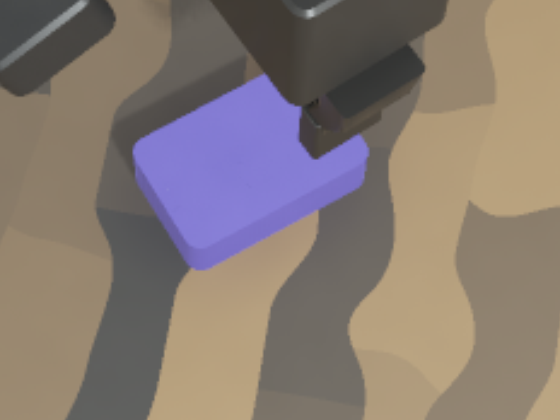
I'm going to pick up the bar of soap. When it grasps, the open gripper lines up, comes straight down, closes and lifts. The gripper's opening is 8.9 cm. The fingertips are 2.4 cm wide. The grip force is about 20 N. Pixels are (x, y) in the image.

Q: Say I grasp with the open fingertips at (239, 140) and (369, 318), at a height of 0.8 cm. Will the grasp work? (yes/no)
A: no
